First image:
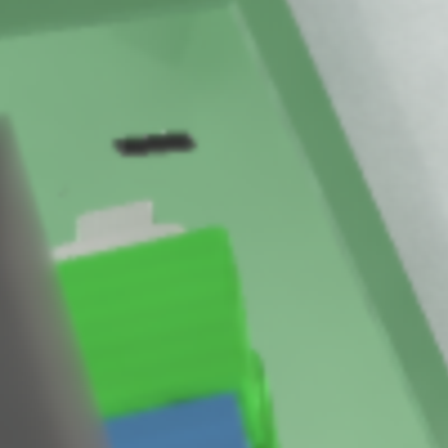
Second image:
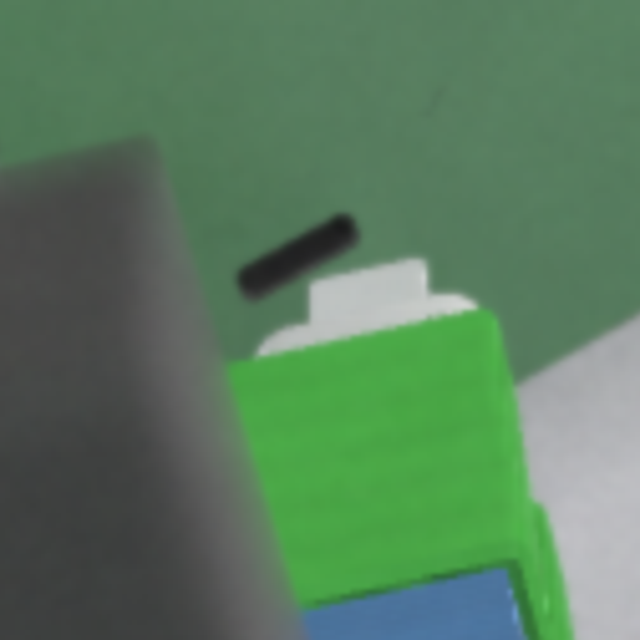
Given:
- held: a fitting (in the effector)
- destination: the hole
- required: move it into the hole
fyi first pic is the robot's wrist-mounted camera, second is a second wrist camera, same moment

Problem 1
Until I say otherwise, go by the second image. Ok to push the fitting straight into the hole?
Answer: Not yet. Tilt the fitting's tail end 16° to the right and 14° toward the top of the picture, pivoting on its tip. Turn it 7° anticlockwise, as seen from its tail end. Shift the fitting 0.0013 m to the left and 0.0010 m toward the bottom of the picture. Then guide it straight in.
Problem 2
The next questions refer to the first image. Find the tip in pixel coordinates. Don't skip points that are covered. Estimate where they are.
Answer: (116, 212)
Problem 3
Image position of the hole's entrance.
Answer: (154, 144)
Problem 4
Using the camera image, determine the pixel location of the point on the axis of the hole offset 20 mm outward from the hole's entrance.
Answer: (85, 341)
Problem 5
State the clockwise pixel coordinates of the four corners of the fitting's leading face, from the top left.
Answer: (77, 215), (151, 198), (154, 209), (80, 226)
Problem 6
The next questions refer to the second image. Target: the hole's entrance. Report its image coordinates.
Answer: (298, 257)
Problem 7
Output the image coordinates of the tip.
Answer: (366, 277)
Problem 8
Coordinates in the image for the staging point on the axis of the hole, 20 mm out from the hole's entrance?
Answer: (439, 396)
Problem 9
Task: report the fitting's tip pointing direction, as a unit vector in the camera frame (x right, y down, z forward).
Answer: [-0.04, -0.41, 0.91]
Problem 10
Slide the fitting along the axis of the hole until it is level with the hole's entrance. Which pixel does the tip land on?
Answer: (322, 235)
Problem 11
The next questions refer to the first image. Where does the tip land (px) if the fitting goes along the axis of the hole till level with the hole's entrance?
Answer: (138, 150)
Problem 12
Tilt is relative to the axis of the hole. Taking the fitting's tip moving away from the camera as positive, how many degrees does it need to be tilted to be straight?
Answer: -18°
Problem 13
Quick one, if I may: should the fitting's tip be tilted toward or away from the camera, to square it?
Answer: Toward
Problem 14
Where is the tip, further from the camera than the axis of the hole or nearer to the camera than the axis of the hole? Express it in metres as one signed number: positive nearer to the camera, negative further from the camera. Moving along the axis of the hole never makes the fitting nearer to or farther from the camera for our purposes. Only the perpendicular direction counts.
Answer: -0.0013
